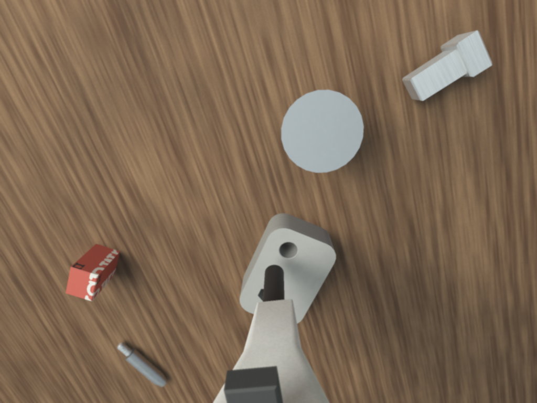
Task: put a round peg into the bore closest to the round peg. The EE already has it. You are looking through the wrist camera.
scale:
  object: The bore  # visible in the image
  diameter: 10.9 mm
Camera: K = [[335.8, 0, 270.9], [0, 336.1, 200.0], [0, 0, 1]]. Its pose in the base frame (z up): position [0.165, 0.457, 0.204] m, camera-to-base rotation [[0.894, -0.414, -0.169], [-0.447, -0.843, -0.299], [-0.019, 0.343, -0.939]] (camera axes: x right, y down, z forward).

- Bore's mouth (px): (288, 250)
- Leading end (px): (274, 273)
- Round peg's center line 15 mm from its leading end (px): (274, 288)
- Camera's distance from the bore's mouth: 20.5 cm
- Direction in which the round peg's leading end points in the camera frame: [0.02, -0.34, 0.94]
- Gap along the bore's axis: 17.7 mm
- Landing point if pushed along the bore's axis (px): (274, 257)
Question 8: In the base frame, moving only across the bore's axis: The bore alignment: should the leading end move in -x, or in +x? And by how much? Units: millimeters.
9.6 mm +x
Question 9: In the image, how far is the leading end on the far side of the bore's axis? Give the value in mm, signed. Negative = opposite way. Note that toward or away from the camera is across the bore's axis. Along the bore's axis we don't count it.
+4.4
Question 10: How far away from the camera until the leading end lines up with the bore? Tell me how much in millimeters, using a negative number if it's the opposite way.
-4.4
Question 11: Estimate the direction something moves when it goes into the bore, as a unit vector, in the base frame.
[0.00, 0.00, -1.00]
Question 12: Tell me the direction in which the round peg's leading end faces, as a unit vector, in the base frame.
[0.00, 0.00, -1.00]
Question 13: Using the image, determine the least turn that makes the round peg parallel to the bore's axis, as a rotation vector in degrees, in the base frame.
[0, 0, 0]
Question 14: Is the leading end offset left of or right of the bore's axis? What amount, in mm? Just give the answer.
8.5 mm left
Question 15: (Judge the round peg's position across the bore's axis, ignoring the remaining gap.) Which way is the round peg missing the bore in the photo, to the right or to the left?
It's missing it to the left.
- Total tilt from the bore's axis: 0.0°
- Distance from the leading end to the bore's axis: 9.6 mm
